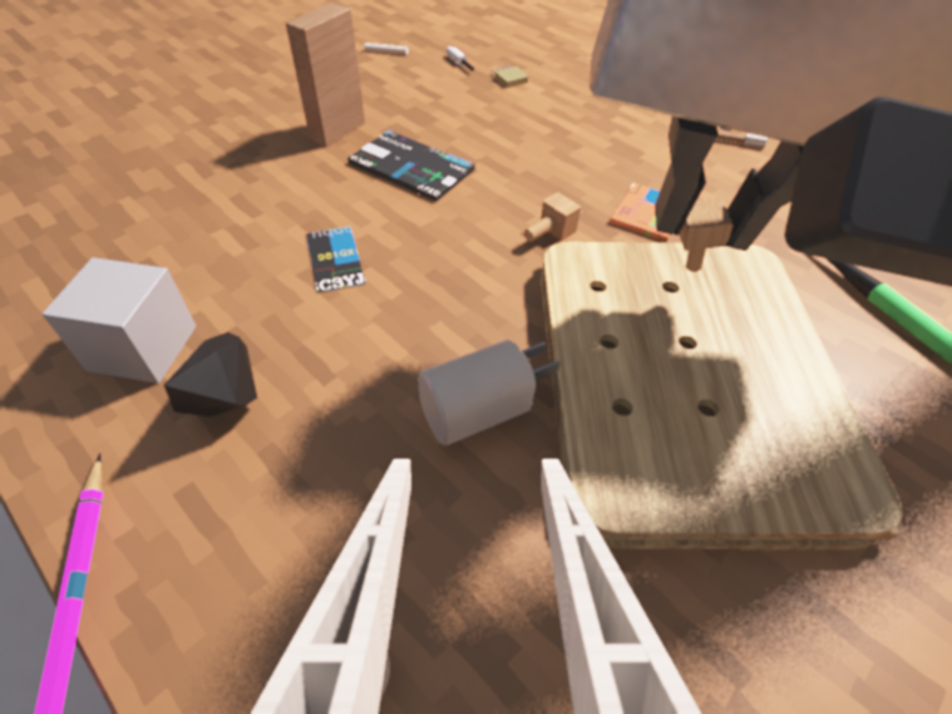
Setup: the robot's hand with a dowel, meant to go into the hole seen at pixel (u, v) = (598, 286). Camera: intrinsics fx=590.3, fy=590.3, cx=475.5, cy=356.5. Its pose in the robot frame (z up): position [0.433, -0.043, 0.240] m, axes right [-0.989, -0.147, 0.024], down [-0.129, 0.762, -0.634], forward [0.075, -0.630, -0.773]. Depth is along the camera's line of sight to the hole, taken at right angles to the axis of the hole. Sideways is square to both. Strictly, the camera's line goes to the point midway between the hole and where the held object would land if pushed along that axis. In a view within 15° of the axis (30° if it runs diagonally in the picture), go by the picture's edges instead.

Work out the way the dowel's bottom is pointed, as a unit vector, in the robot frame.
[-0.15, -0.06, -0.99]

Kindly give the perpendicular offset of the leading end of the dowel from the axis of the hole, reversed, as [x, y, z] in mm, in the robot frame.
[44.9, -0.1, 0.0]

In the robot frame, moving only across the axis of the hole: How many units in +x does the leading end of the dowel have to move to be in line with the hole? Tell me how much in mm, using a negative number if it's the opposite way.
44.9

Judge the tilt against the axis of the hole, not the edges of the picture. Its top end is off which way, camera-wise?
Toward the camera.

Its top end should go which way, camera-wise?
Away from the camera.

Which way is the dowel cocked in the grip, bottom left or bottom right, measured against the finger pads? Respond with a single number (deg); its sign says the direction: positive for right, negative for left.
16

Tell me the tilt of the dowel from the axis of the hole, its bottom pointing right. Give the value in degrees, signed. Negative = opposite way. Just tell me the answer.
8

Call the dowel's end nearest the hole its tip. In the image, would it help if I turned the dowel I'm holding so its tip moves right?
No

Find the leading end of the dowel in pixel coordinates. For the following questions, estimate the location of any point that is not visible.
[693, 267]

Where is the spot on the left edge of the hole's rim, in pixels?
[589, 283]

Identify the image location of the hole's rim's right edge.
[606, 288]

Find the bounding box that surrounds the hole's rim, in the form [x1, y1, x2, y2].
[589, 280, 607, 292]

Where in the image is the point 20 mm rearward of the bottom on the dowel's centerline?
[699, 238]

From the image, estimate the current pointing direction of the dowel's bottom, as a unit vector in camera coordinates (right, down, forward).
[0.14, 0.60, 0.79]

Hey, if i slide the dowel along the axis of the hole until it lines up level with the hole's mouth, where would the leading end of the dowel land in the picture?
[681, 296]

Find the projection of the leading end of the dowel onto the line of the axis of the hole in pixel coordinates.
[605, 257]
